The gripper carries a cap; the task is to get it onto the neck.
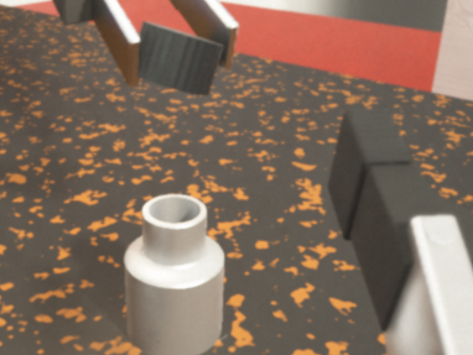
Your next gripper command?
Tilt the cap's top 17° left and 11° closer to the camera, pivoting on its lower end. Shift the cap 2.0 mm right and 8.5 mm closer to the camera. Then slide it straight on.

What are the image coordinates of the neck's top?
[174, 209]

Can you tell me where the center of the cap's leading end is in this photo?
[168, 82]

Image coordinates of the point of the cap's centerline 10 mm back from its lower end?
[176, 56]

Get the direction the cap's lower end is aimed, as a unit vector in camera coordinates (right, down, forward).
[-0.29, 0.94, 0.19]

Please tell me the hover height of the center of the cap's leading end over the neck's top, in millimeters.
48.3

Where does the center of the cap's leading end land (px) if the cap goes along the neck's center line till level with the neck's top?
[169, 198]

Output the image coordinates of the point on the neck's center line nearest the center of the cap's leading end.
[174, 90]
